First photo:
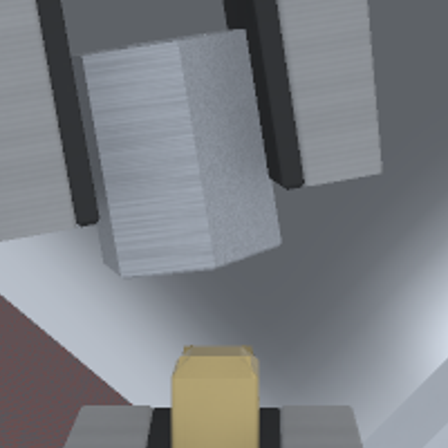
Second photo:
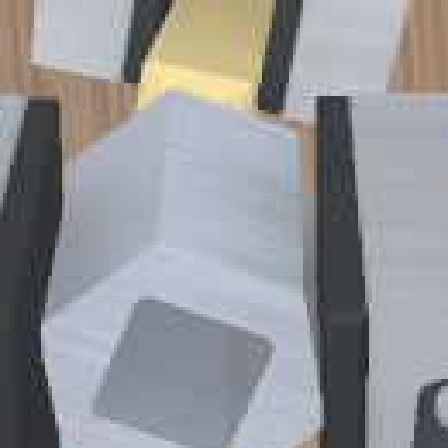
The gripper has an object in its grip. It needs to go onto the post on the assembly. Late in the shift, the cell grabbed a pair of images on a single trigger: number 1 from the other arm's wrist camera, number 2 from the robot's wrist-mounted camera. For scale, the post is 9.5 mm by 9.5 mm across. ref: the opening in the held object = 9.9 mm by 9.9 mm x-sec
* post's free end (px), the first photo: (216, 351)
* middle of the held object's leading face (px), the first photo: (191, 255)
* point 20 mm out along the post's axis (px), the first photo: (215, 172)
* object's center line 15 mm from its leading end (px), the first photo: (169, 122)
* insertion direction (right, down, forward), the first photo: [0.00, 1.00, 0.09]
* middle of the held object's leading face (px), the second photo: (193, 204)
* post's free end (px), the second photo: (186, 132)
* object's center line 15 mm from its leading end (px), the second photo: (187, 307)
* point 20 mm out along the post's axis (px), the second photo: (133, 262)
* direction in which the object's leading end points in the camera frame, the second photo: [-0.01, -0.30, 0.95]
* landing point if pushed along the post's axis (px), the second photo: (218, 138)
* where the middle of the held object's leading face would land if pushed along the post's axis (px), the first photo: (192, 351)
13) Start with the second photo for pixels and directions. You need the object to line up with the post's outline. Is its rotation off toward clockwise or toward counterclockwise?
It's off toward clockwise.
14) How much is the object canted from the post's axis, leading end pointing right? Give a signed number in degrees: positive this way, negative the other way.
-8
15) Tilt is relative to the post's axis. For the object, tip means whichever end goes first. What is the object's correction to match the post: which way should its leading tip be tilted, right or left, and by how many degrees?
Right, 8 degrees
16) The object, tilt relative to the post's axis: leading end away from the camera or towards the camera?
away
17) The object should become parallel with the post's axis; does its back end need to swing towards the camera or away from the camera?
away
